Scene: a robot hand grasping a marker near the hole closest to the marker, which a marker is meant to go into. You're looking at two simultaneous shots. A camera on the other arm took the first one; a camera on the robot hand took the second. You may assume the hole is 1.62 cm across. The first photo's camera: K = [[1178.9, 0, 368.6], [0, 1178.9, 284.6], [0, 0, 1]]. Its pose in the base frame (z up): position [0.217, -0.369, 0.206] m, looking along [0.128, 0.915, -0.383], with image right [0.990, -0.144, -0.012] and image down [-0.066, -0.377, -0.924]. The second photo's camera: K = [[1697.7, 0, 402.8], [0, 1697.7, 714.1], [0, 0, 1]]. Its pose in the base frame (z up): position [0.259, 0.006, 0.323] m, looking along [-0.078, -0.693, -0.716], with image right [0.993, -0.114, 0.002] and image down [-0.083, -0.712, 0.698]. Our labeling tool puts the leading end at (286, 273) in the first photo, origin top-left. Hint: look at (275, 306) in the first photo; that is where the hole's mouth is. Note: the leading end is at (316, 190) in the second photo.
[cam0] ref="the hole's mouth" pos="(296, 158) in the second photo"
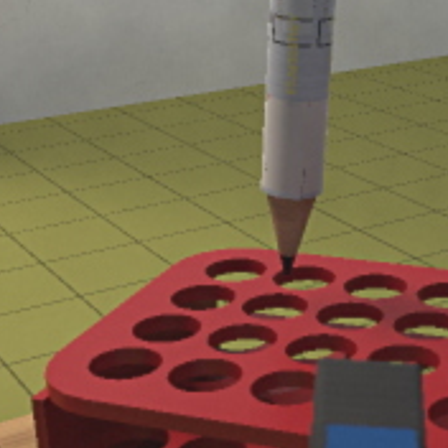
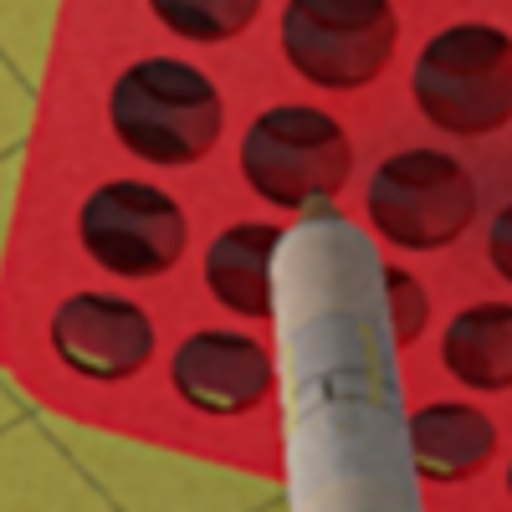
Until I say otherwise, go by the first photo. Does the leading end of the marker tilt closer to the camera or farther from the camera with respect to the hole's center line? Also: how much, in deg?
0.8° farther
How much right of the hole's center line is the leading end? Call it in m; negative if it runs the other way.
0.0032
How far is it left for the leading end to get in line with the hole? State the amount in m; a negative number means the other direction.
0.0032
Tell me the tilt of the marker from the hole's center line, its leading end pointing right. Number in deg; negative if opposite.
-5.3
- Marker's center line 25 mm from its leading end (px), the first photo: (292, 174)
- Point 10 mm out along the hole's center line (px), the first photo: (273, 268)
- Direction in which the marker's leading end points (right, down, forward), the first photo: [-0.08, 0.92, 0.39]
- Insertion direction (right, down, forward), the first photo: [0.01, 0.92, 0.38]
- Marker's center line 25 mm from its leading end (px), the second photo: (328, 282)
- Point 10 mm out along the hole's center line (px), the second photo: (293, 191)
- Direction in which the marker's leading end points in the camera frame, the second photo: [-0.10, -0.70, 0.71]
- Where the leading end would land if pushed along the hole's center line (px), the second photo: (318, 161)
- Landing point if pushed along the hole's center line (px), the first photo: (288, 306)
